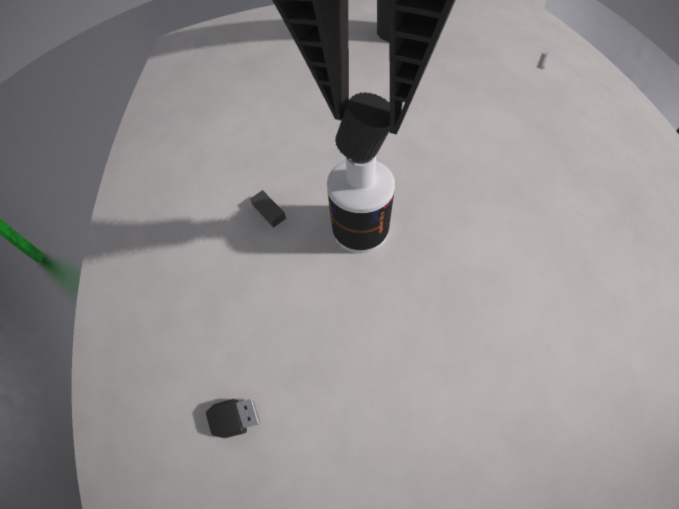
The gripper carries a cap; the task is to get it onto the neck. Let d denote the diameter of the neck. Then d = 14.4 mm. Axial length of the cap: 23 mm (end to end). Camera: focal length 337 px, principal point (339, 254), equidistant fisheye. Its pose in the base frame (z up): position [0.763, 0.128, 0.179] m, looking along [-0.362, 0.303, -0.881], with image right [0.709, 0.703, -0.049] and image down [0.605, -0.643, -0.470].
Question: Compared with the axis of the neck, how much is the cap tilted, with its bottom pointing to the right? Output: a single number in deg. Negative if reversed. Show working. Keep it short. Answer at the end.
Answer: Bottom at (357, 143)
20 mm back along its center line: (370, 113)
If it were straight, that would be at (356, 108)
The difference has a component of 13.9 px to the right
At about 2.47 px/mm, that's 13.9 / 2.47 = 5.6 mm
Its upper end leans asin(5.6 / 20) = 16° that way, so its bottom points to the left
Final answer: -16
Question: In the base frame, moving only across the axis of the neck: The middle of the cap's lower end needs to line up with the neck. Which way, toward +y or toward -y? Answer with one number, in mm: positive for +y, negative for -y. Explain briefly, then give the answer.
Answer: Move to the right ≈ 1.7 mm, along [0.73, 0.68, 0.00]
Move further from the camera ≈ 1.4 mm, along [-0.68, 0.73, 0.00]
y: 1.7 × 0.68 + 1.4 × 0.73 = 2.2 mm
Final answer: 2.2
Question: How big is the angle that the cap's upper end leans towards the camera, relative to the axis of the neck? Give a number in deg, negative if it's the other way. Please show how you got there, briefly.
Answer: Bottom at (357, 143)
20 mm back along its center line: (370, 113)
If it were straight, that would be at (356, 108)
The difference has a component of 3.4 px nearer to the camera
At about 1.47 px/mm, that's 3.4 / 1.47 = 2.3 mm
Its upper end leans asin(2.3 / 20) = 7° that way, so its bottom points further from the camera
Final answer: 7
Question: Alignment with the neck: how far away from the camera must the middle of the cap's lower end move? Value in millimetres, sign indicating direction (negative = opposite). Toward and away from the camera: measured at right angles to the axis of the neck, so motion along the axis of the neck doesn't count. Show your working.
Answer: Bottom at (357, 143), neck at (360, 154)
Gap along the axis ≈ 8.7 mm
Pushed straight on, it lands at (357, 157)
Its miss has a component of 2.0 px nearer to the camera
Scale that way ≈ 1.49 px/mm
Offset = 2.0 / 1.49 = 1.3 mm
Final answer: 1.3
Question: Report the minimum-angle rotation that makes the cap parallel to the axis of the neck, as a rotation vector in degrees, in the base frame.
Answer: [6, -17, 0]
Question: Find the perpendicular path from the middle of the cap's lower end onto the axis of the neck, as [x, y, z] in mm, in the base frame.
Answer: [0.3, 2.2, 0.0]
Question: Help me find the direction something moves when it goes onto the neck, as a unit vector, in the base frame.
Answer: [0.00, 0.00, -1.00]
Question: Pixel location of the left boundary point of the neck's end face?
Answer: (345, 155)
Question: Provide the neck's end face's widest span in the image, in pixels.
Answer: 30 px
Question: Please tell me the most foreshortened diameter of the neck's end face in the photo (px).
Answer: 21 px
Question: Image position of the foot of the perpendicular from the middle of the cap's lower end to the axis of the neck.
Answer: (360, 141)
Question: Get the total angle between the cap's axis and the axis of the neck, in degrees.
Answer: 18°
